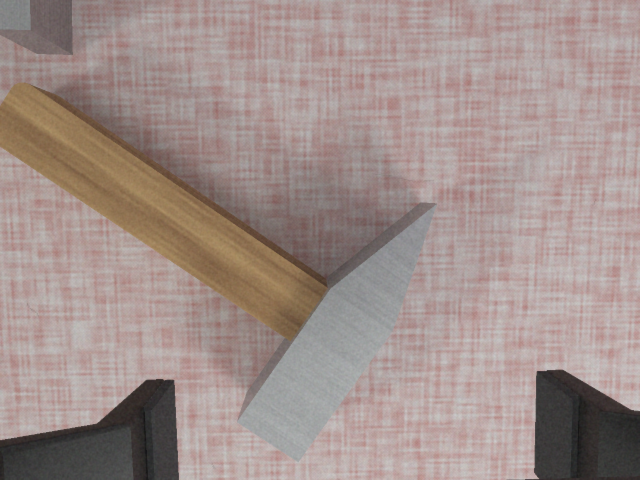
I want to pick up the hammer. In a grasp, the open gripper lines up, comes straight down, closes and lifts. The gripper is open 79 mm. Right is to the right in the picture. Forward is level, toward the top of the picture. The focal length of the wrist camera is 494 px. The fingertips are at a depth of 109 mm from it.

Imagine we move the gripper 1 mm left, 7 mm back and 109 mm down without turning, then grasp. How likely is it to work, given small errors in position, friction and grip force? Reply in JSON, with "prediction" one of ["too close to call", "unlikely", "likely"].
{"prediction": "too close to call"}

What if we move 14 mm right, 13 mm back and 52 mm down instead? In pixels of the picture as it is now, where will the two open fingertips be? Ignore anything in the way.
(264, 392) and (503, 386)

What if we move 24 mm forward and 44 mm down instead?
(214, 287) and (472, 281)

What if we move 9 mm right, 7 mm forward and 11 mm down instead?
(226, 381) and (551, 373)

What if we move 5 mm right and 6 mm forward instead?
(199, 405) and (557, 396)
